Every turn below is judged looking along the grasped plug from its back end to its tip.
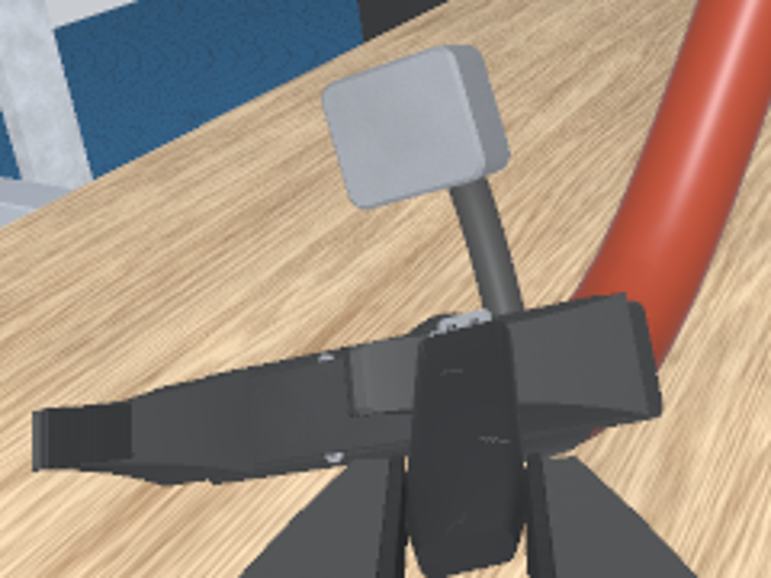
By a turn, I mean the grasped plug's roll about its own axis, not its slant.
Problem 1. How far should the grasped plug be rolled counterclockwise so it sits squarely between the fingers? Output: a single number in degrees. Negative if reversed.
-16

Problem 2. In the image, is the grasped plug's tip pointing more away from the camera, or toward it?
away

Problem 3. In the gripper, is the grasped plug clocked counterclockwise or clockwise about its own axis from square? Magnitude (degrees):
16° counterclockwise
